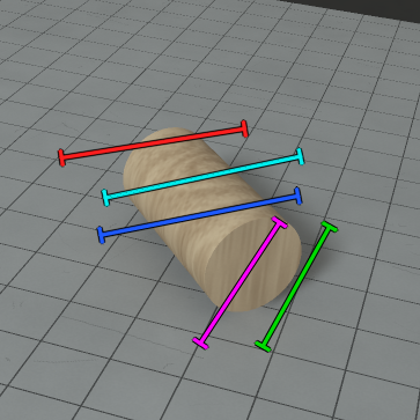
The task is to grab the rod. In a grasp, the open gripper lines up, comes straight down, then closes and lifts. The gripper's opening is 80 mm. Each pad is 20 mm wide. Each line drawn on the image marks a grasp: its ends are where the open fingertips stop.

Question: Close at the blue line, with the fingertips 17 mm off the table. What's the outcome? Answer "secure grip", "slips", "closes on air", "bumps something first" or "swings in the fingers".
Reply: secure grip
